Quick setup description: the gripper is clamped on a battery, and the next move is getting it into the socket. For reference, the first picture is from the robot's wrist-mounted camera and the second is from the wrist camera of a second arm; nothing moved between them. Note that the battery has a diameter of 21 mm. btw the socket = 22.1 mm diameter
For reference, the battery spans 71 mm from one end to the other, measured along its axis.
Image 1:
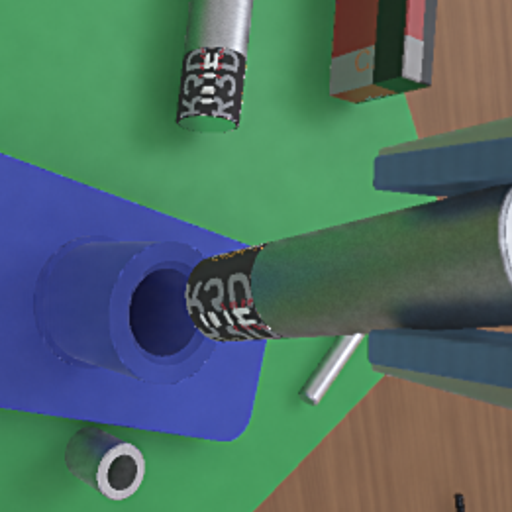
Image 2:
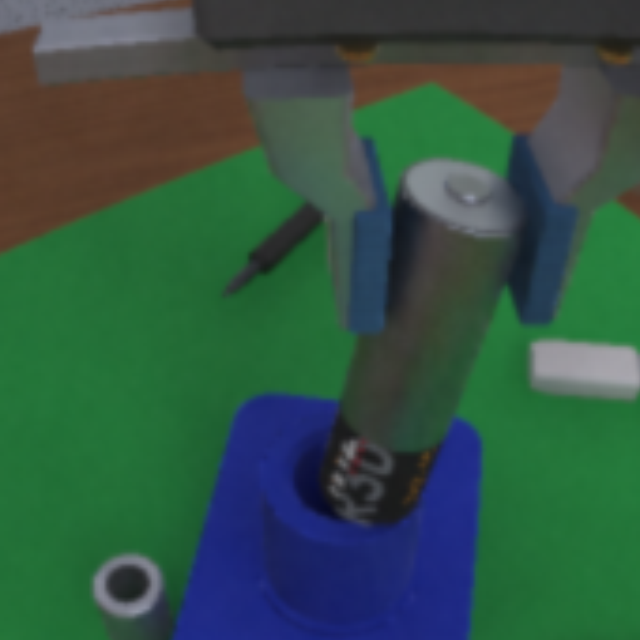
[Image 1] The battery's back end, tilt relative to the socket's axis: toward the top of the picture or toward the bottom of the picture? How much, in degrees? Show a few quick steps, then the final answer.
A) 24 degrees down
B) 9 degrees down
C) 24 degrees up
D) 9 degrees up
Tip at (219, 298)
50 mm back along its center line: (412, 269)
If it were straight, that would be at (423, 319)
The difference has a component of 48.1 px toward the top of the picture
At about 5.85 px/mm, that's 48.1 / 5.85 = 8.2 mm
Its back end leans asin(8.2 / 50) = 9° that way, so its tip points toward the bottom of the picture
So: D
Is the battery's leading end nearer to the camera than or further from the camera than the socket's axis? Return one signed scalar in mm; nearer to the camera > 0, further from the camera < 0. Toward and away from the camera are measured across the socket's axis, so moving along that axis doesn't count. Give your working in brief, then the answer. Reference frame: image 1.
Image 1: tip at (219, 298), socket at (170, 313)
Image 2: tip at (369, 485), socket at (344, 472)
Let g be the gap along the axis, d the offset away from image 1's camera, and s the offset downward in image 1
s ≈ -5.0 mm
In image 1 it looks 11.2 mm out along the axis: 0.62 g + 0.78 d + 0.02 s = 11.2
In image 2 it looks -2.3 mm out along the axis: 0.61 g - 0.79 d - 0.02 s = -2.3
Solving: g = 7.3 mm, d = 8.7 mm
So: -8.7
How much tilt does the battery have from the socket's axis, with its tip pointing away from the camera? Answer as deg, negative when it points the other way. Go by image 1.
+4
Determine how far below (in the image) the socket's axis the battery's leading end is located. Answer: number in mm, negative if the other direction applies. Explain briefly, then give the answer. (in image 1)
Tip at (219, 298), socket at (170, 313)
Gap along the axis ≈ 7.3 mm
Pushed straight in, it lands at (199, 296)
Its miss has a component of 20.1 px toward the top of the picture
Scale that way ≈ 3.99 px/mm
Offset = 20.1 / 3.99 = 5.0 mm
So: -5.0
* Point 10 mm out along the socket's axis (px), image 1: (197, 317)
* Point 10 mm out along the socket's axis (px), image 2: (345, 442)
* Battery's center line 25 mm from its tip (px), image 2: (399, 398)
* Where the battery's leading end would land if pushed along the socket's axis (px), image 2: (367, 506)
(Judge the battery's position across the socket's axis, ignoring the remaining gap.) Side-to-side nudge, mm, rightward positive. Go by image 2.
-5.5 mm
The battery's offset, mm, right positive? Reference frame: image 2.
5.5 mm
